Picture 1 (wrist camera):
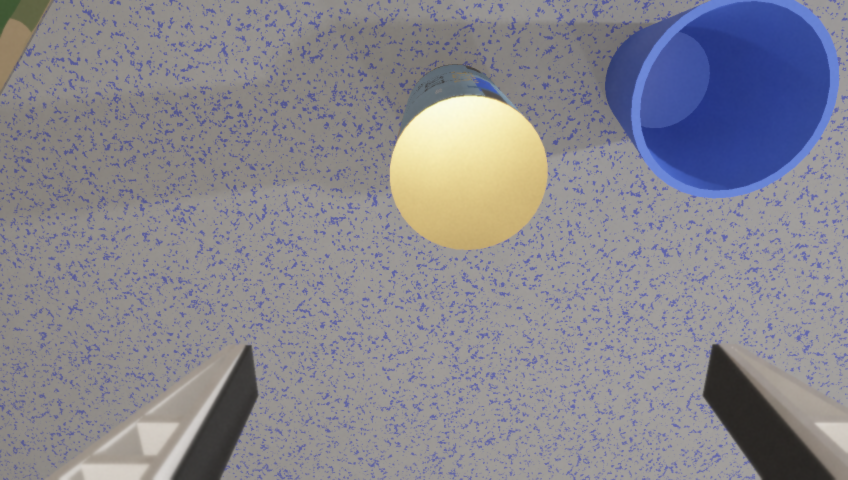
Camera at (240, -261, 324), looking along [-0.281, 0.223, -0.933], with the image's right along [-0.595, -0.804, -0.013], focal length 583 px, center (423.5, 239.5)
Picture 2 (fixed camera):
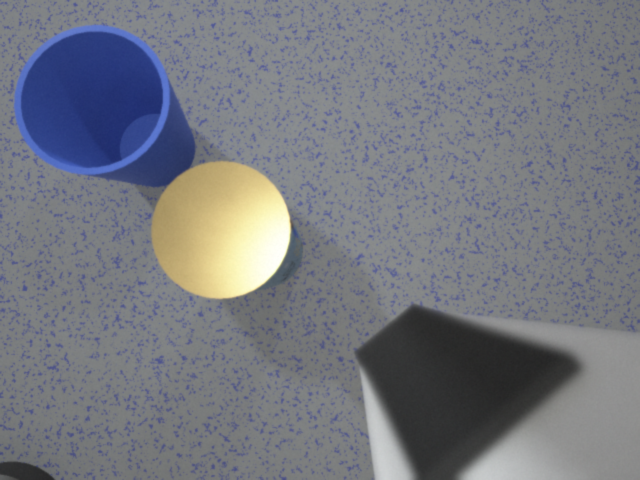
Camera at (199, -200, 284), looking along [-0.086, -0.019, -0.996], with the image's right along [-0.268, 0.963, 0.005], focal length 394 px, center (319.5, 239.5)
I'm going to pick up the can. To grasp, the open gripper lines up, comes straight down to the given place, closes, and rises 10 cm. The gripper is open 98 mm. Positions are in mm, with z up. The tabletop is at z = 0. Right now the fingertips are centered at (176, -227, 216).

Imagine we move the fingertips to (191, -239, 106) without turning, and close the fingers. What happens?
It's held firmly, and lifts cleanly.

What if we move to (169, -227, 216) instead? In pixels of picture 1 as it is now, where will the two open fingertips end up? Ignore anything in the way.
(277, 392) and (721, 392)

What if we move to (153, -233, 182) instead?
(361, 347) and (712, 346)

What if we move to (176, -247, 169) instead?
(354, 243) and (697, 241)

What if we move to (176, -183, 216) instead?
(118, 463) and (534, 464)

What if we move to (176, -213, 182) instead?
(252, 326) and (605, 325)

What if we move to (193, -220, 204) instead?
(202, 306) and (623, 305)
